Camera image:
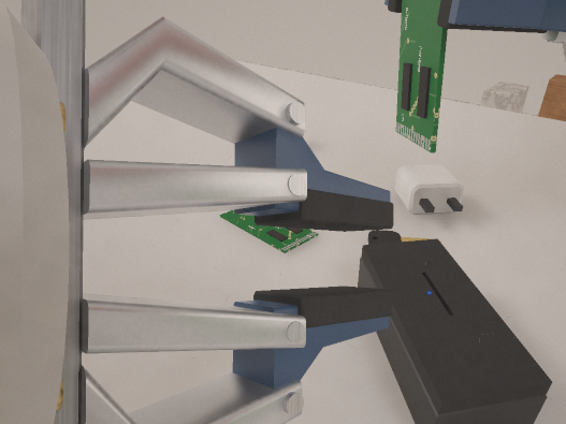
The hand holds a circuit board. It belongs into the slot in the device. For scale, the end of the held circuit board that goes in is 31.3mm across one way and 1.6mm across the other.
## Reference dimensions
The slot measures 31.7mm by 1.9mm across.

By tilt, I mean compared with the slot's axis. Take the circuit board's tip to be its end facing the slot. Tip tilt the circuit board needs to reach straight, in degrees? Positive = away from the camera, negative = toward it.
+3°
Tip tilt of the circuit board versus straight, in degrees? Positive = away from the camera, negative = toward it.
-3°
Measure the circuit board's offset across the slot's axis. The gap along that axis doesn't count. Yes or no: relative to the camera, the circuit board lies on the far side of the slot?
No
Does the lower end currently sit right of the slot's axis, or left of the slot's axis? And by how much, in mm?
left, 20.2 mm
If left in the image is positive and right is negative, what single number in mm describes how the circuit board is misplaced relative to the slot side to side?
+20.2 mm
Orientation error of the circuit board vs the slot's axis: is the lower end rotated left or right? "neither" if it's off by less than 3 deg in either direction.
right
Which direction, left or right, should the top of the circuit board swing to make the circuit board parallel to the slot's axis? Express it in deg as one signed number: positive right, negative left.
+5
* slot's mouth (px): (436, 292)
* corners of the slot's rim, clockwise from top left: (421, 272), (425, 272), (454, 315), (450, 315)
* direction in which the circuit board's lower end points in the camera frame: [0.02, 0.87, 0.50]
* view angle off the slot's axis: 53 deg
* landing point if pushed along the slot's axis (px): (390, 295)
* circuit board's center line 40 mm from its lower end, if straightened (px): (433, 11)
